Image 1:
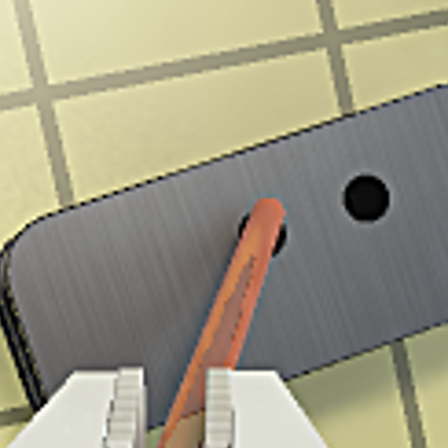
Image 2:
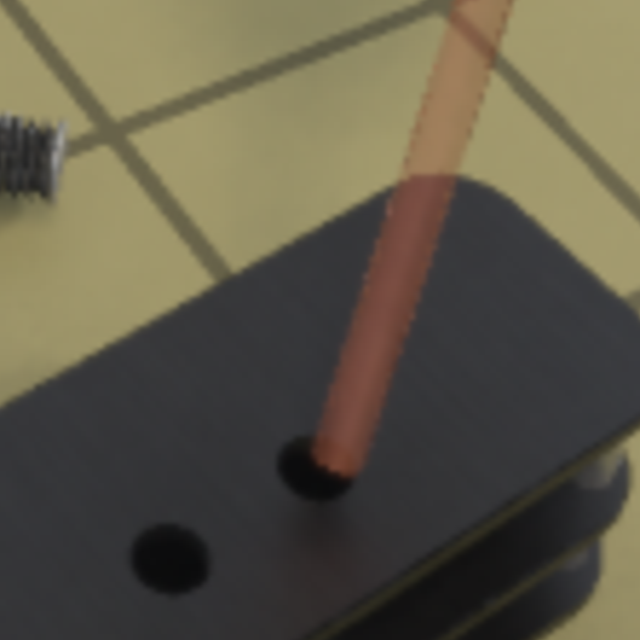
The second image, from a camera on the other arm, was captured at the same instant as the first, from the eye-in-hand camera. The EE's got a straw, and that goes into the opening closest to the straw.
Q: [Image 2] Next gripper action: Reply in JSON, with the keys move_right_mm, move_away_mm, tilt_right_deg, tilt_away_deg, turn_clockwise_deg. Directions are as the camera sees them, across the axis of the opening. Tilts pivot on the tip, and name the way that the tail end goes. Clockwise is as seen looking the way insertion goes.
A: {"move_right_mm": -1.6, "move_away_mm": 2.1, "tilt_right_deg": -5, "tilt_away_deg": -24, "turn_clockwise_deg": 0}

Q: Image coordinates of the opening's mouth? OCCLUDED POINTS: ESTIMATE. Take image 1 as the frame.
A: (262, 234)

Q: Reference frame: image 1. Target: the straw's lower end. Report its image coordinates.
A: (268, 213)

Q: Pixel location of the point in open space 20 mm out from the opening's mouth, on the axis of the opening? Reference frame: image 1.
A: (295, 222)

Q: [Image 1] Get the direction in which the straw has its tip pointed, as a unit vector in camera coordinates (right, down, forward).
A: [0.08, -0.33, 0.94]

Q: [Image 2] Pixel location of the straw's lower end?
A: (337, 458)

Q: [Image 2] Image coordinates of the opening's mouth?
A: (316, 468)

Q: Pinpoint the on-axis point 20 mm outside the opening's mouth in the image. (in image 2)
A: (346, 322)

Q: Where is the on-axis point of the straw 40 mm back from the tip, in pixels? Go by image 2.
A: (473, 34)

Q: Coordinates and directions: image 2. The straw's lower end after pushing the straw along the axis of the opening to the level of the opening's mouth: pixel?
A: (330, 491)

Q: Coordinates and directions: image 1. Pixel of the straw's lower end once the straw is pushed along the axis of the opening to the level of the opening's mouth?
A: (260, 216)

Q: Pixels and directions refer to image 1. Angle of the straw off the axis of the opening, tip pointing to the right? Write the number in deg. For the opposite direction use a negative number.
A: 17

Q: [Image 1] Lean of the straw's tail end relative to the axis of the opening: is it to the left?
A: Yes

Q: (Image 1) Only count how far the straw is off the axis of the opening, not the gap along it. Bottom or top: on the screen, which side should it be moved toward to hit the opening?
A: bottom

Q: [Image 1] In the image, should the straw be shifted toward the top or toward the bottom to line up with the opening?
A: Toward the bottom
